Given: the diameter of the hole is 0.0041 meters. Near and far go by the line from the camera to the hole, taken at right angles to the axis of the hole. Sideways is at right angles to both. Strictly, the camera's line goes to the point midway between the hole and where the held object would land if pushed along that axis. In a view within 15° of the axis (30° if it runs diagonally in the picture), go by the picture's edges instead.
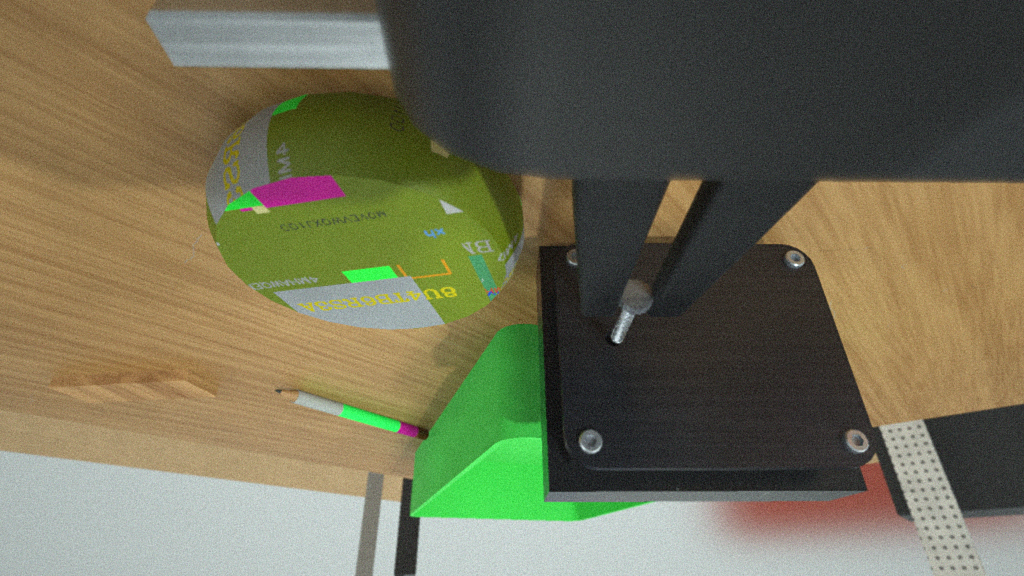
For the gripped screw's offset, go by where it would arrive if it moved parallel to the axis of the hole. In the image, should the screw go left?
Yes
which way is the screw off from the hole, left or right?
right
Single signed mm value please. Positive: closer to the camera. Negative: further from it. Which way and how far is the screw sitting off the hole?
1.6
